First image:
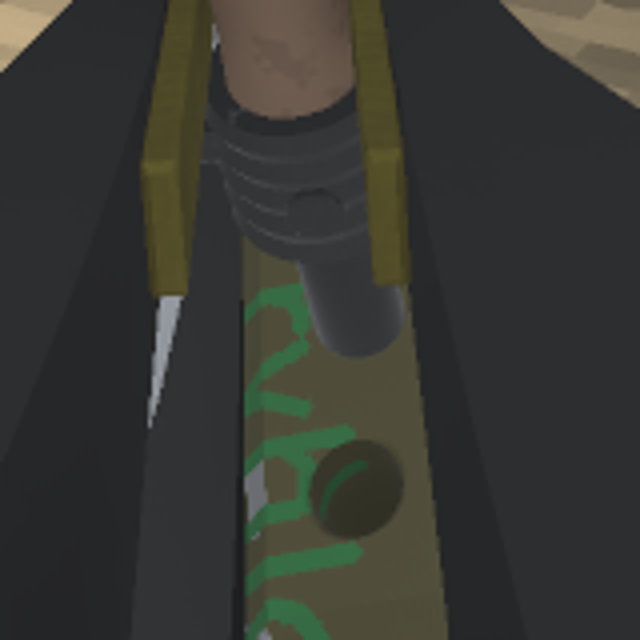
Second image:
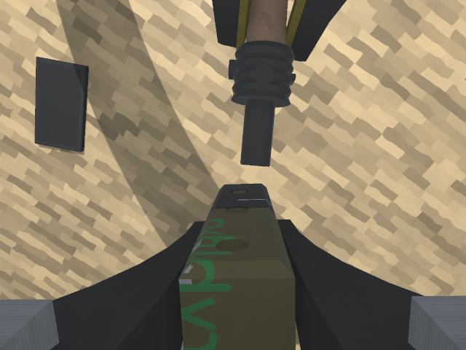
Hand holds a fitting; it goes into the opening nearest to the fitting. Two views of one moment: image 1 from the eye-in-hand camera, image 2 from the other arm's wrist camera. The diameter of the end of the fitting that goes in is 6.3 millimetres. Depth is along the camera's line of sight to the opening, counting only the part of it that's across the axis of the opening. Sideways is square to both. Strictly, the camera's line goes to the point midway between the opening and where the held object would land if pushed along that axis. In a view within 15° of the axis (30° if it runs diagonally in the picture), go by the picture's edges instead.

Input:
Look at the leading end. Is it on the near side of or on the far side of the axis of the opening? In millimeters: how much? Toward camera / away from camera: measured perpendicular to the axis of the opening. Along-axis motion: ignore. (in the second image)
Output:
Far side, 2.4 mm

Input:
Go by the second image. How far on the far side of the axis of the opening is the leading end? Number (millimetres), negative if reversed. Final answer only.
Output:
2.4

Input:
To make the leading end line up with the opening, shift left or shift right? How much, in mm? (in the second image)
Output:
Left, 5.3 mm

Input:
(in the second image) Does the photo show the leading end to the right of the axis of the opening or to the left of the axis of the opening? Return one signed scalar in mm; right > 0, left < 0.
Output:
5.3

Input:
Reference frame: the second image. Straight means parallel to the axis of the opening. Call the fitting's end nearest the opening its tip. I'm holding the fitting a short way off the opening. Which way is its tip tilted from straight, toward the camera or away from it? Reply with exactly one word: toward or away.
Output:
toward

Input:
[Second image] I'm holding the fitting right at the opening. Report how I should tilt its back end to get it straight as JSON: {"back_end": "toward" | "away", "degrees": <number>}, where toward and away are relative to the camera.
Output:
{"back_end": "toward", "degrees": 6.0}

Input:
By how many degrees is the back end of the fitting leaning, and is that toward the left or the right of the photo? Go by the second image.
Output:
6.7°, toward the right.
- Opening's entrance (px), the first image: x=354, y=485
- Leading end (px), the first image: x=360, y=320
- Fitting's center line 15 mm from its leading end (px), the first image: x=320, y=165
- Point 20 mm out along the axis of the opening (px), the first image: x=270, y=338
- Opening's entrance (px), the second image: x=232, y=243
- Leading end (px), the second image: x=254, y=165
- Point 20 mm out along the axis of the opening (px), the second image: x=228, y=149
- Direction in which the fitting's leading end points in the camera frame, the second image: [-0.08, 1.00, 0.05]
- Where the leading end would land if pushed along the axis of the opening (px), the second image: x=256, y=238
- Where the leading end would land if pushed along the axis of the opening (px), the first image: x=421, y=439

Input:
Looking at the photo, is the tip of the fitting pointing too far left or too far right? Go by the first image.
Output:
It's pointing too far left.

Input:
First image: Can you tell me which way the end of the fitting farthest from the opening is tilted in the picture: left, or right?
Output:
Right

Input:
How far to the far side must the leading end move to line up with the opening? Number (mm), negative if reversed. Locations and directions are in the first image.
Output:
-0.2
